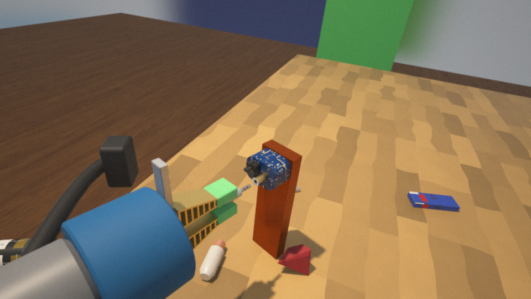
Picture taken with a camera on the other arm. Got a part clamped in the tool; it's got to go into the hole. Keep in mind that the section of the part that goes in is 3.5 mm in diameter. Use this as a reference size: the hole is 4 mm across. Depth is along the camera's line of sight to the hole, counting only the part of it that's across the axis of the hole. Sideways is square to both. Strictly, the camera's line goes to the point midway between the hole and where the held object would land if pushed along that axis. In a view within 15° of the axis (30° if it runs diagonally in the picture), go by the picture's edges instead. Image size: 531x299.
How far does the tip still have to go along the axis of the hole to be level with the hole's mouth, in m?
0.0074 m
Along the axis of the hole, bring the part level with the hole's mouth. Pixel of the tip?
[255, 182]
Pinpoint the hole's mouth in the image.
[255, 181]
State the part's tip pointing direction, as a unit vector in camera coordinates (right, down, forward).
[0.68, -0.34, 0.65]
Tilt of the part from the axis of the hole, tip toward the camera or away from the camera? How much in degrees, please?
0.0°
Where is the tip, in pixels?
[250, 185]
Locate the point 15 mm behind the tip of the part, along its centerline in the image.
[238, 192]
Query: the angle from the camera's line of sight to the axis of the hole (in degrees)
54.1°
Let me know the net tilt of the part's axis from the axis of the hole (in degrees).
0.0°
